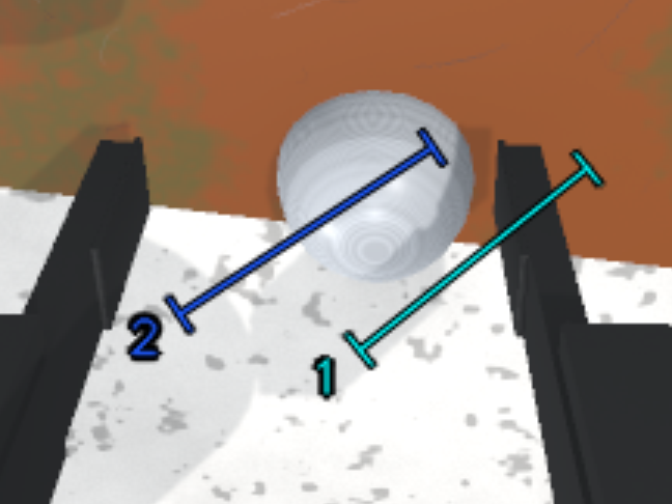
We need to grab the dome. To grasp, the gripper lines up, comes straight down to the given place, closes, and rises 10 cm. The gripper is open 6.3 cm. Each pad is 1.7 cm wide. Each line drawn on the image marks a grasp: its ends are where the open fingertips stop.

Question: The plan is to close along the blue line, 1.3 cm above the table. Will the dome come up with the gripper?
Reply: No
